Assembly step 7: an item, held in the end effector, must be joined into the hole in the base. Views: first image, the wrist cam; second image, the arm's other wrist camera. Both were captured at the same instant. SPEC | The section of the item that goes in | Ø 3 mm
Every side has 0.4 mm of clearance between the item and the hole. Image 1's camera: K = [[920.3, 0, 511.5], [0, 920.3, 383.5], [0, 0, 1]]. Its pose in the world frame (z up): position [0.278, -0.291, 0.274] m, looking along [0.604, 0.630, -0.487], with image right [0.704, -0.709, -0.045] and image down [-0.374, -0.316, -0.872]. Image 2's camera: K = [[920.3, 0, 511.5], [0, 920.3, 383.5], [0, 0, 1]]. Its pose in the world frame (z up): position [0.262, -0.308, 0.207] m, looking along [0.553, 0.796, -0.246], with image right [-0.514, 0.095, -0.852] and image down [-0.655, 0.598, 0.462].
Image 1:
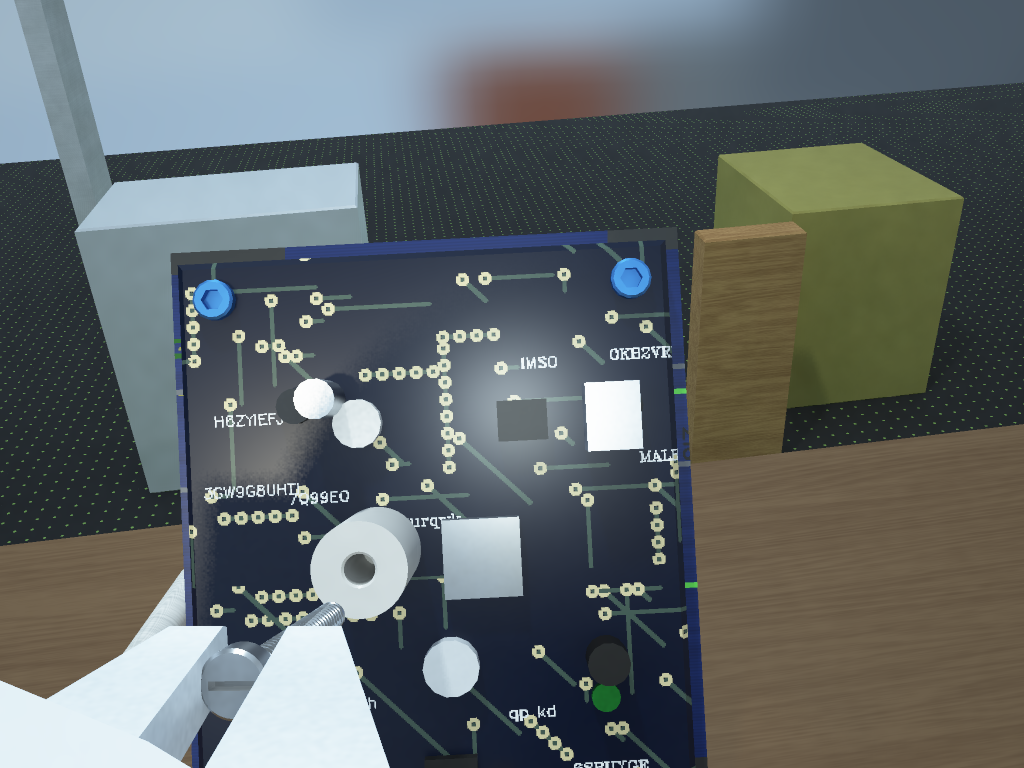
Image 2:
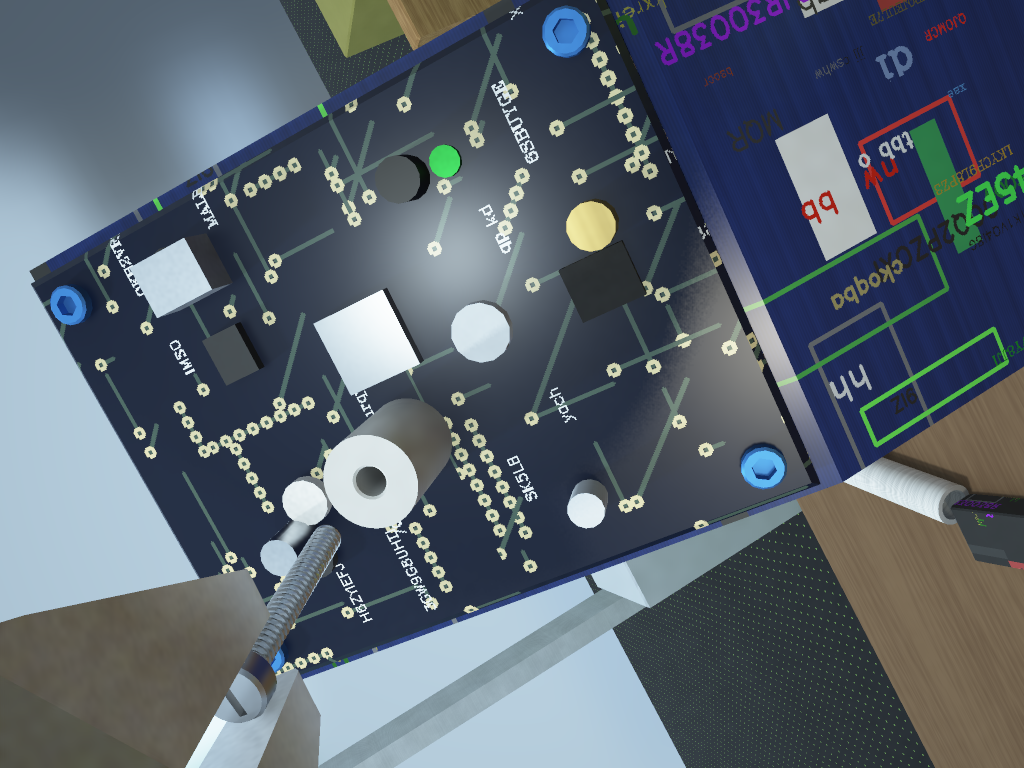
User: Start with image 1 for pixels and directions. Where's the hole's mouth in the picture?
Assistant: [359, 570]

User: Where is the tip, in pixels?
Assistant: [332, 615]

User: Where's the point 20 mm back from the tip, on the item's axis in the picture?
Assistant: [253, 670]

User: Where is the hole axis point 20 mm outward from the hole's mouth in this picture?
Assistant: [326, 604]

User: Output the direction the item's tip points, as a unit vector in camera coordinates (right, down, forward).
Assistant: [0.13, 0.02, 0.99]

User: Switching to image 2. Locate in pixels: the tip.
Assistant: [328, 536]

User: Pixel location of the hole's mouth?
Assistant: [370, 482]

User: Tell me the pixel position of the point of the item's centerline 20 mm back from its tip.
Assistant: [251, 662]

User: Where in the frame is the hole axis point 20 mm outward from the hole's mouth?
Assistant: [303, 553]

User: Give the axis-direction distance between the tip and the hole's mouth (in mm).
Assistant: 17.2 mm

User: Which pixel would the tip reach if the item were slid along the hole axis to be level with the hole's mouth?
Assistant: [382, 477]

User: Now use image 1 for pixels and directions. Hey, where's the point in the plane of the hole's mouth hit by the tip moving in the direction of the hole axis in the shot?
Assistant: [359, 584]

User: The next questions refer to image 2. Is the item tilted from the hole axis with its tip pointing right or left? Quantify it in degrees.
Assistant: left, 3 degrees

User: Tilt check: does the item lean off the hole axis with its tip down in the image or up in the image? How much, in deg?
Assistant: up, 7 degrees

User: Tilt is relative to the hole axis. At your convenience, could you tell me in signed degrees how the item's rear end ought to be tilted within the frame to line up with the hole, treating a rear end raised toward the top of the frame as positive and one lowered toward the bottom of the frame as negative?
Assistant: +7°

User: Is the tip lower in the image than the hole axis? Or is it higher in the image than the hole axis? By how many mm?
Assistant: higher, 0.7 mm

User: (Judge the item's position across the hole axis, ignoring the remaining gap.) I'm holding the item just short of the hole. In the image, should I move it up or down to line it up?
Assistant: down
